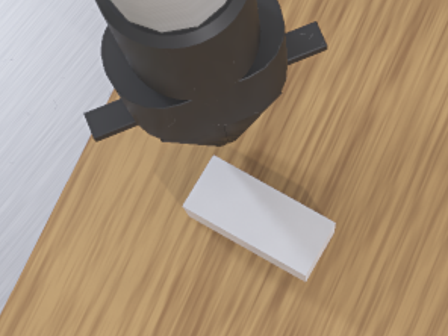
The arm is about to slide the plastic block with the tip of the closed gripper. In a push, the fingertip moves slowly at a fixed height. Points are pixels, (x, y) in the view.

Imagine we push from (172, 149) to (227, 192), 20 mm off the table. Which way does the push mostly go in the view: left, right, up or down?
right

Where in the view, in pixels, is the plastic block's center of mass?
(260, 219)

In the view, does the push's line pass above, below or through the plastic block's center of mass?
Through it

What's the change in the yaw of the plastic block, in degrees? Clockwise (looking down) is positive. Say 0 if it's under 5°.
0
